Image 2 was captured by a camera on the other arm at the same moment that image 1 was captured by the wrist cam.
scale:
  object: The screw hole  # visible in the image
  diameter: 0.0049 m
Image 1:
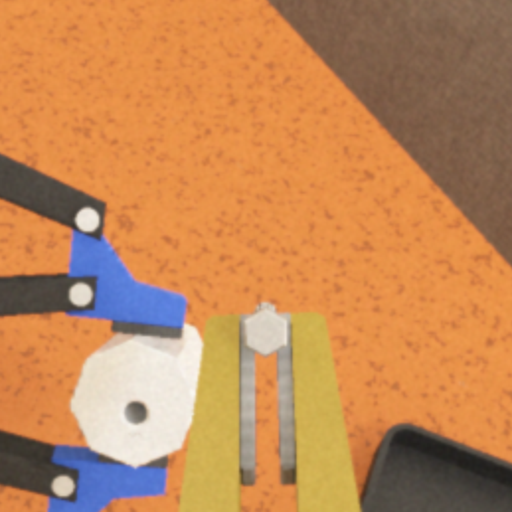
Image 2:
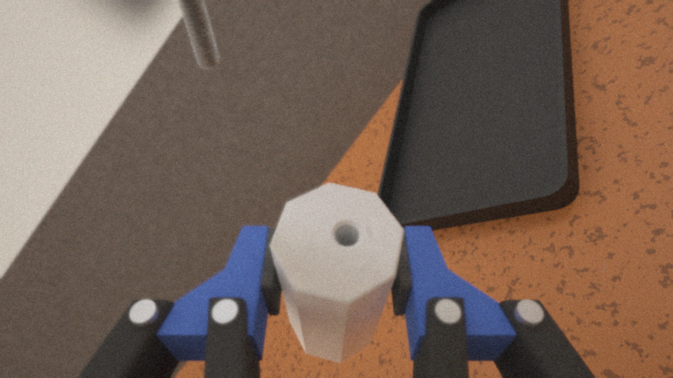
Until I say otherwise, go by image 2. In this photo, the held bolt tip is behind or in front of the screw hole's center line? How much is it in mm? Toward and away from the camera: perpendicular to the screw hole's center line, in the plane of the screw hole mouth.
27.6 mm behind
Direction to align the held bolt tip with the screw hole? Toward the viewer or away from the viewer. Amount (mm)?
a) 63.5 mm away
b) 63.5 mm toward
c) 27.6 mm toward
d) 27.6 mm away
c
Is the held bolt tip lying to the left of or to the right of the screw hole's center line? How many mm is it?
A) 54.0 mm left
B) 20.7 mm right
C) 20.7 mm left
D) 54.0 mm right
C
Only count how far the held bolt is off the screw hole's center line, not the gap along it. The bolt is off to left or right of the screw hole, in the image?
Left
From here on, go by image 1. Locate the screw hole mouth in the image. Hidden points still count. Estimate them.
[135, 413]
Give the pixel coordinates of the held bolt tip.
[265, 313]
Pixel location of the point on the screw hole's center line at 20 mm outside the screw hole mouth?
[120, 436]
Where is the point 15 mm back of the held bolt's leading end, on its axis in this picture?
[265, 323]
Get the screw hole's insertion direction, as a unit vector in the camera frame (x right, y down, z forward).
[0.10, -0.20, 0.97]
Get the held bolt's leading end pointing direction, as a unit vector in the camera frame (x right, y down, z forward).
[0.10, -0.20, 0.97]
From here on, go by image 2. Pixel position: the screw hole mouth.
[347, 233]
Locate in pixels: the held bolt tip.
[209, 62]
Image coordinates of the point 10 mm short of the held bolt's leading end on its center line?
[194, 11]
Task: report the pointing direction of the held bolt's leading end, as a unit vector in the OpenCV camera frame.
[-0.02, 0.56, 0.83]
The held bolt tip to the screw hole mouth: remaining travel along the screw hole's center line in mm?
21.8 mm
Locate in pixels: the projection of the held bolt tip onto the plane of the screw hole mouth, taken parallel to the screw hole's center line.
[232, 142]
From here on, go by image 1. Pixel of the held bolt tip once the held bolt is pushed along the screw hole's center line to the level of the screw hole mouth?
[264, 301]
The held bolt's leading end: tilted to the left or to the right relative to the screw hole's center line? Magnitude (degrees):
0°
